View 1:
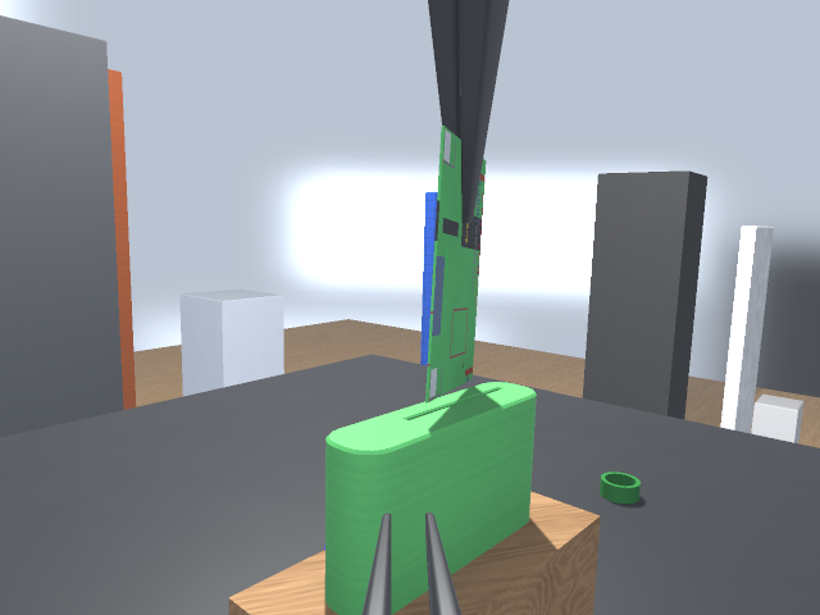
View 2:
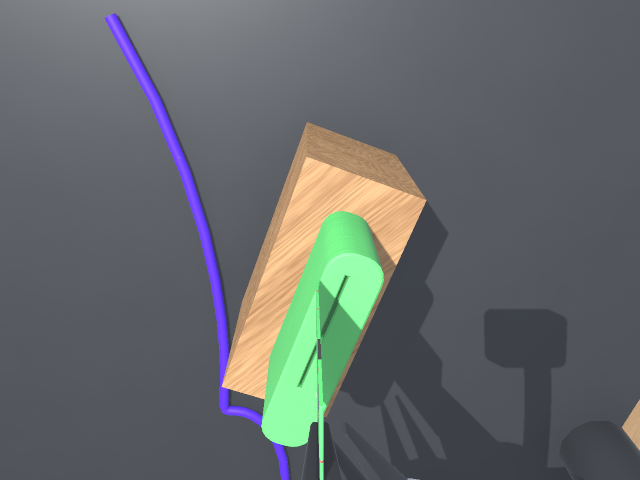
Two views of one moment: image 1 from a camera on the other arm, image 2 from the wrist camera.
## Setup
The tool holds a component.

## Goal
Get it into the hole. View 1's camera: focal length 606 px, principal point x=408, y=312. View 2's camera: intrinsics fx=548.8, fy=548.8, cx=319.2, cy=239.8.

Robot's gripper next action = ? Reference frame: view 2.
Tilt the component's rear end 5° away from the viewer, pivoting on its tip. Turn it 21° clockwise, as seen from its rear end. Shift the component 2.2 mm to the right and 1.1 mm toward the viewer. Then guide it straight in.
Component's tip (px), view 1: x=451, y=389
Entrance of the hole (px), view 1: x=457, y=401
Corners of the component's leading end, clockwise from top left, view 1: x=426, y=402, x=469, y=379, x=471, y=379, x=429, y=402
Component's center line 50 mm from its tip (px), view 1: x=460, y=248
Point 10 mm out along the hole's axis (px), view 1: x=458, y=374
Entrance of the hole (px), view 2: x=322, y=334
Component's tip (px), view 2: x=317, y=343
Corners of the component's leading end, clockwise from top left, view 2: x=315, y=282, x=318, y=282, x=318, y=400, x=316, y=400
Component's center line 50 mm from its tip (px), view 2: x=319, y=417
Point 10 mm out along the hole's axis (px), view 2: x=323, y=348
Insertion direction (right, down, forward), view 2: [-0.02, -0.36, 0.93]
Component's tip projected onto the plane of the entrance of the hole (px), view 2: x=317, y=337
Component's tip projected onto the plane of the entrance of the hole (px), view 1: x=451, y=402
